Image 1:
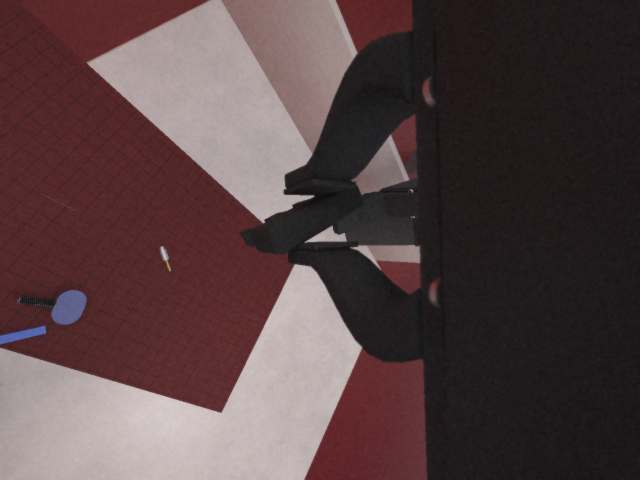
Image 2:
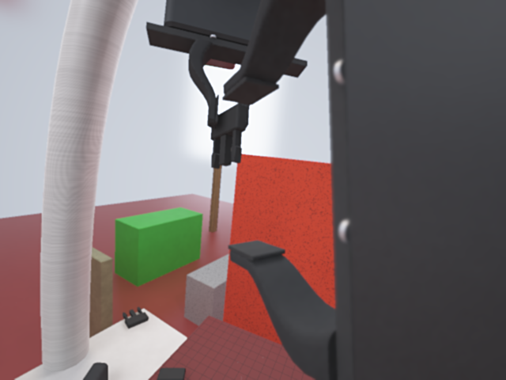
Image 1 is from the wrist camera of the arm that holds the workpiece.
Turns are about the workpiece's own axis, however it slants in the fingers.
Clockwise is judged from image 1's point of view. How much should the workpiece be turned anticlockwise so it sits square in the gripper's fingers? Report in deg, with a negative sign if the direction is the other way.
-26
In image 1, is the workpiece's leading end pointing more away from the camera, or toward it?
away
